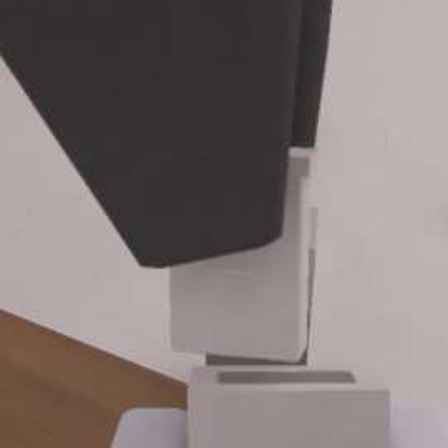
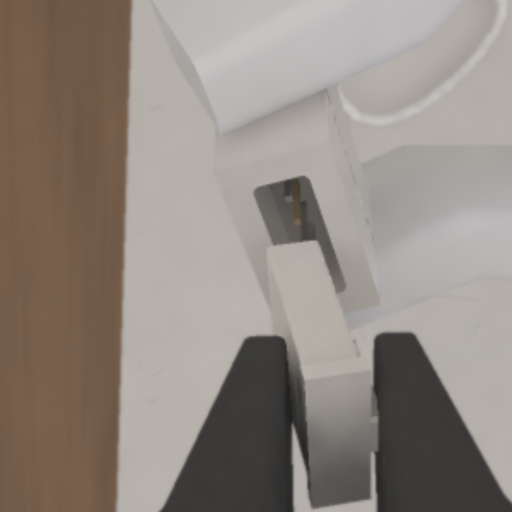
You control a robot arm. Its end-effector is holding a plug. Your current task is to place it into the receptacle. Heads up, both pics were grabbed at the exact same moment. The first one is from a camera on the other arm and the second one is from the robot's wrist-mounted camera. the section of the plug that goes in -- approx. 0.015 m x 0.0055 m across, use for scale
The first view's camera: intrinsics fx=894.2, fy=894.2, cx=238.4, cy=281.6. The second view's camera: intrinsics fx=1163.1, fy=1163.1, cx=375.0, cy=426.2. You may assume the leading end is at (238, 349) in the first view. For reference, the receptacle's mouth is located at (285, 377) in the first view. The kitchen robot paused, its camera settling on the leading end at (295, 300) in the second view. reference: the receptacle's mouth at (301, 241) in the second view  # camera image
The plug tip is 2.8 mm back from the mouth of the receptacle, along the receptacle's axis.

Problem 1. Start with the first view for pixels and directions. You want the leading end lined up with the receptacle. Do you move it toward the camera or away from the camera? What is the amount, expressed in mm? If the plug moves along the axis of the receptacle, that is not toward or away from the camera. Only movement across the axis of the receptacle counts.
Toward, 2 mm
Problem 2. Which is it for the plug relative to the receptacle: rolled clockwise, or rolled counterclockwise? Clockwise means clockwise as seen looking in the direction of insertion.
Clockwise
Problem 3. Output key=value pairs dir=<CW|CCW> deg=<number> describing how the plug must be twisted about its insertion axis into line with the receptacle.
dir=CCW deg=14
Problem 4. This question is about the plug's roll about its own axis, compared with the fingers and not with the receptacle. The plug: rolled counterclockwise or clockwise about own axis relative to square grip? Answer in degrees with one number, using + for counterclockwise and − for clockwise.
0
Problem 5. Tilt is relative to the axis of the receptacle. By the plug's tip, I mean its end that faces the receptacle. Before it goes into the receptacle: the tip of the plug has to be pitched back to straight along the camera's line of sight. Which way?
Toward the lens
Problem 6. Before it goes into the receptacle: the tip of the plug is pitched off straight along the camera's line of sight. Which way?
Away from the lens
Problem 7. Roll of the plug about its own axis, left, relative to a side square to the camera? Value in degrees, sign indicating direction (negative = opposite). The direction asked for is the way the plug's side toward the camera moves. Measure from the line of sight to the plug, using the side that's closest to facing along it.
+14
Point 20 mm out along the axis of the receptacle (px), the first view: (286, 199)
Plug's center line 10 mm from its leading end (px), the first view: (238, 265)
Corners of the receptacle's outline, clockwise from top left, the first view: (217, 371), (350, 371), (357, 383), (216, 383)
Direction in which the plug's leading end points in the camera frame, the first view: [0.00, 0.96, 0.29]
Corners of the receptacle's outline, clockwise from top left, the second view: (250, 188), (308, 174), (348, 290), (295, 303)
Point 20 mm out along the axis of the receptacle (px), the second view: (305, 368)
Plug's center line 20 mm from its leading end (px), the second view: (333, 422)
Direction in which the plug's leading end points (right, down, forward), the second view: [-0.23, -0.66, 0.72]
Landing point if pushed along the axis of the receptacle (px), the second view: (295, 284)
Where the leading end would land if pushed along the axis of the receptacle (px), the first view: (238, 372)
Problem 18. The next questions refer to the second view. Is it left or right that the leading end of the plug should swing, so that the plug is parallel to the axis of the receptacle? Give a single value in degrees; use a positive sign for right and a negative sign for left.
+10
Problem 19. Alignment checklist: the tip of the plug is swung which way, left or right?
left
